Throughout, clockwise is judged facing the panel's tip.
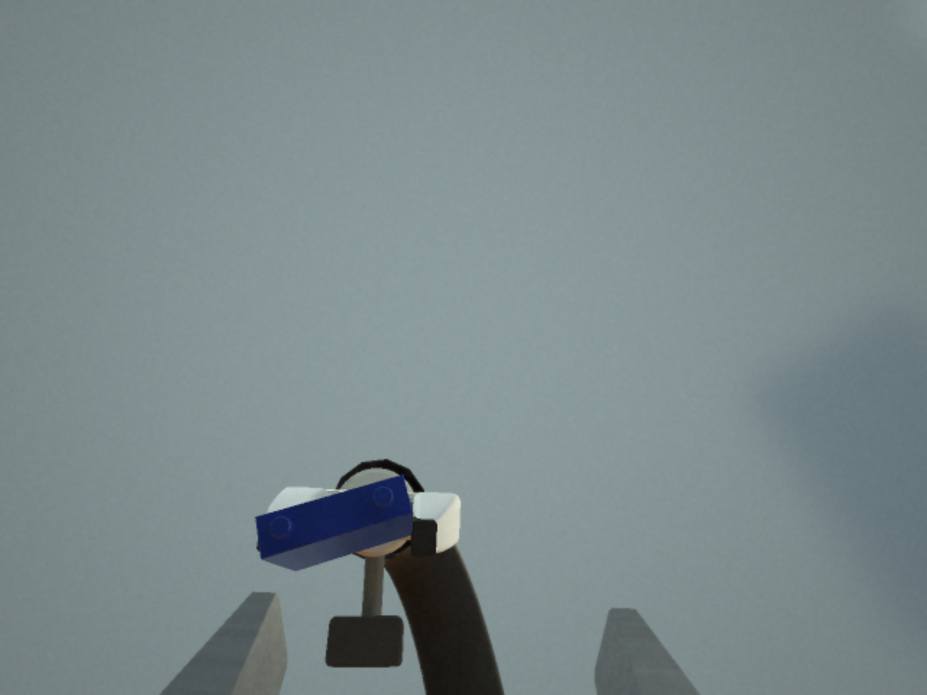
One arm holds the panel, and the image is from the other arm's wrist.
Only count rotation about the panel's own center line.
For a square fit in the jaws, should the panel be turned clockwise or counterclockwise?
Clockwise
